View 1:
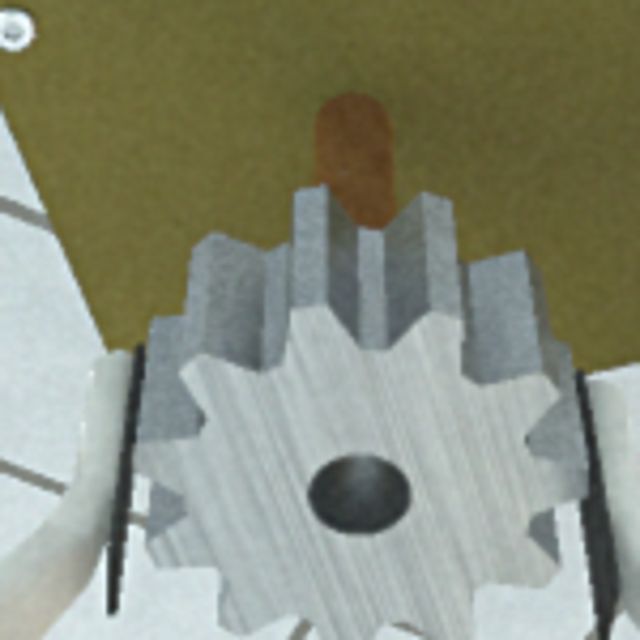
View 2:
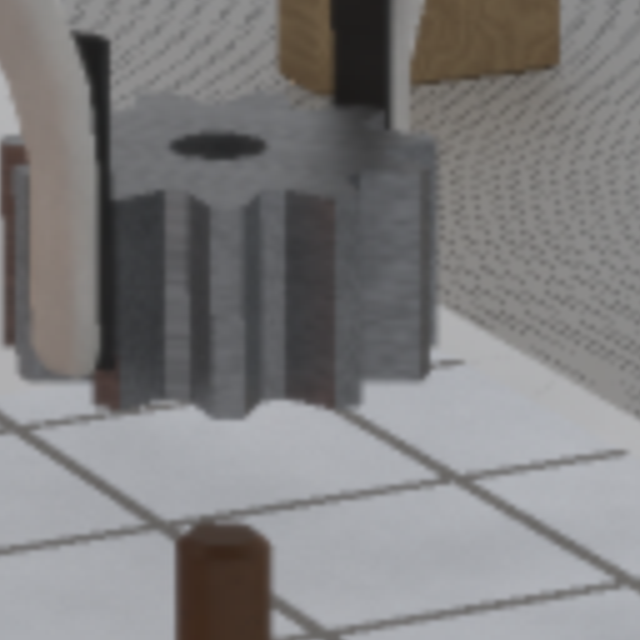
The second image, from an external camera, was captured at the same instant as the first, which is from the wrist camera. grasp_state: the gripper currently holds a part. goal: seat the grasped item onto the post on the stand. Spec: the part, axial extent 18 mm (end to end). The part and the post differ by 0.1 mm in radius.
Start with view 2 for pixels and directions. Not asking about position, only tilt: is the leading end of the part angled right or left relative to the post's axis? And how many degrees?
0 deg
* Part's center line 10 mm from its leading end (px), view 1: (359, 435)
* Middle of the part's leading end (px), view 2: (220, 351)
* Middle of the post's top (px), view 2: (222, 533)
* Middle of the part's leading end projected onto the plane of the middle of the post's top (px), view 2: (222, 533)
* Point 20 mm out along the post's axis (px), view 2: (220, 310)
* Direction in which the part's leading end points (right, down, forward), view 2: [0.03, 0.99, 0.16]

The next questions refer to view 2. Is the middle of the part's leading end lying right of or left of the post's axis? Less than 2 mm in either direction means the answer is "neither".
neither
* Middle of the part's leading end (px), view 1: (358, 367)
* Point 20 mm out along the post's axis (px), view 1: (358, 390)
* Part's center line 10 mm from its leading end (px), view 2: (219, 238)
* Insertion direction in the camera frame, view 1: [0.02, -0.66, 0.75]
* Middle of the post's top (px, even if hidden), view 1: (355, 269)

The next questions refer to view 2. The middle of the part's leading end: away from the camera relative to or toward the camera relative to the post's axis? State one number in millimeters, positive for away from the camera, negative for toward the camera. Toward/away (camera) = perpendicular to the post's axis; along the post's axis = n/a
0.0
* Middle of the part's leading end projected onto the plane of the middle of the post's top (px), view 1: (356, 269)
